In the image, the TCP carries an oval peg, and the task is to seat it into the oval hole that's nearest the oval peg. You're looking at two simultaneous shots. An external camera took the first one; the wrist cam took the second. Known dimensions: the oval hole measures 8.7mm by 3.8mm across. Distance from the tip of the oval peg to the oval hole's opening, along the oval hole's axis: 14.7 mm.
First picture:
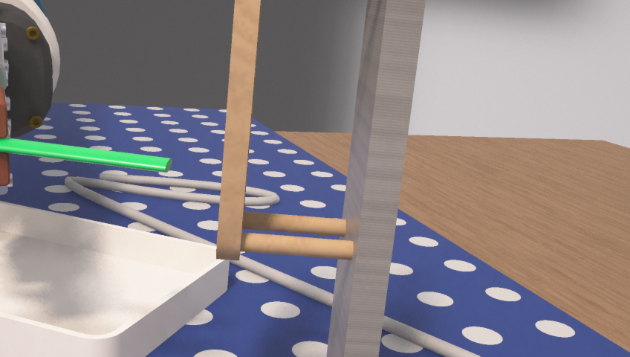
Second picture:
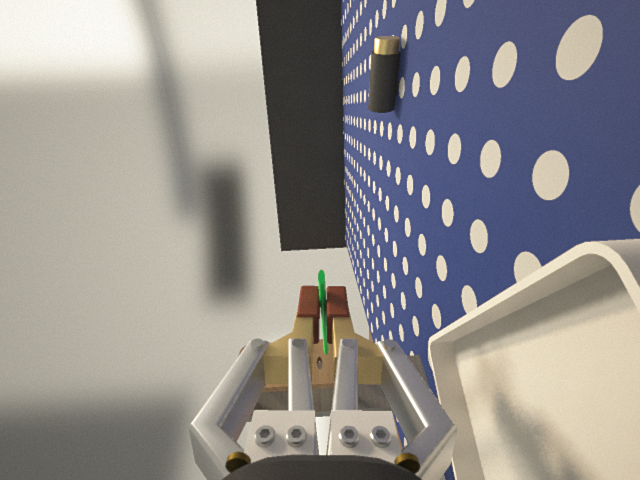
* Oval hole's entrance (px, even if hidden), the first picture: (226, 152)
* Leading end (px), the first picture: (168, 165)
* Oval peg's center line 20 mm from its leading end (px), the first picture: (94, 156)
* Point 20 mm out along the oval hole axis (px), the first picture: (150, 145)
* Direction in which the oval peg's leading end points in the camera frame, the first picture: [0.99, 0.12, -0.02]
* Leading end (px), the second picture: (326, 348)
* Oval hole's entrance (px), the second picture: (319, 363)
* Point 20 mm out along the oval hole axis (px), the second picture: (318, 346)
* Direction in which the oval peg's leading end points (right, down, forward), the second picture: [0.04, 0.69, 0.72]
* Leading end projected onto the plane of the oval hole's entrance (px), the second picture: (326, 360)
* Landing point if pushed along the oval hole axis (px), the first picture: (224, 170)
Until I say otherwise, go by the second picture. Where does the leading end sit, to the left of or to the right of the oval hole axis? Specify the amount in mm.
4.6 mm right
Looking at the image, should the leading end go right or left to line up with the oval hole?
Left
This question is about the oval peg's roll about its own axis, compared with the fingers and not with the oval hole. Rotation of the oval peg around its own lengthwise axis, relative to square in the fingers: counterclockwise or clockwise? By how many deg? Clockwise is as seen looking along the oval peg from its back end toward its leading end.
0°
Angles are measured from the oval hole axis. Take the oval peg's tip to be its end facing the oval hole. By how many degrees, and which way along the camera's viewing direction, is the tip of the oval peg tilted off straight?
6° away from the camera
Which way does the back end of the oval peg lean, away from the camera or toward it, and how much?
Toward the camera, 6 degrees.
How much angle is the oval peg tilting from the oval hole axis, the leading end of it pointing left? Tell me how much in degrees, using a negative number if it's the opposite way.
-1
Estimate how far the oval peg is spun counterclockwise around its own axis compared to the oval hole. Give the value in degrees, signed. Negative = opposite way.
-3
